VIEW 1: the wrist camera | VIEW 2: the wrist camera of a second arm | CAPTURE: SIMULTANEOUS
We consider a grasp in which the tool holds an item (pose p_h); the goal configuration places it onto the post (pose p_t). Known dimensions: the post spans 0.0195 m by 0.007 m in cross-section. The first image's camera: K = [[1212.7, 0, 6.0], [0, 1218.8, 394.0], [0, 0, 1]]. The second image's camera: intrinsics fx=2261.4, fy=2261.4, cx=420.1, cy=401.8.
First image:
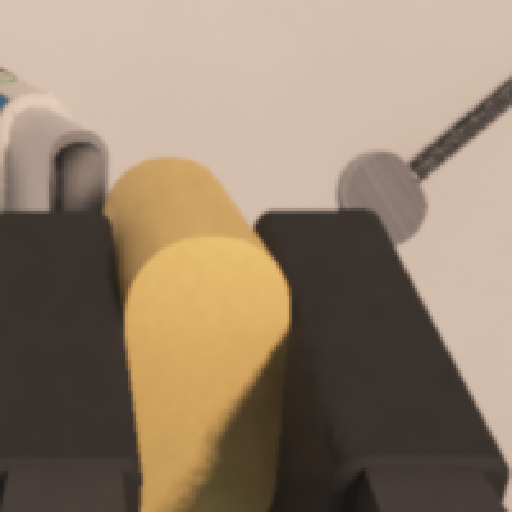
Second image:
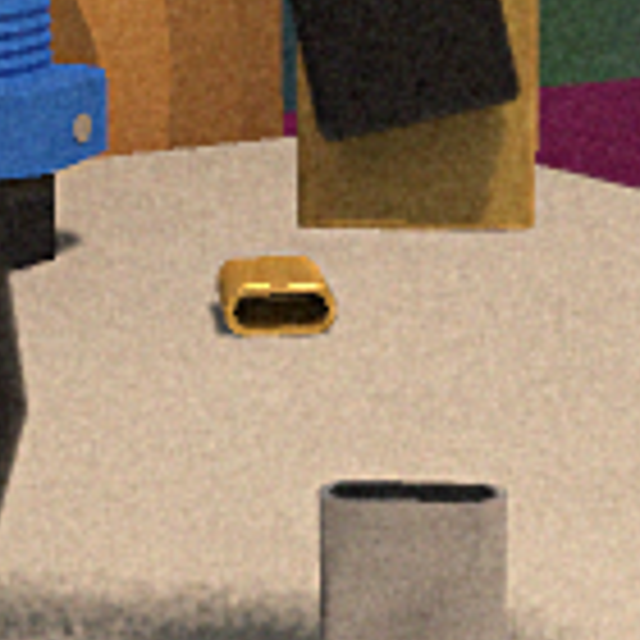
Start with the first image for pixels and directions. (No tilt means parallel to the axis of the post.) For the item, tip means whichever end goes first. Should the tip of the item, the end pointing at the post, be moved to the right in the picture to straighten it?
No
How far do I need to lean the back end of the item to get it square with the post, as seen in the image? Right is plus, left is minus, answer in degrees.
14°
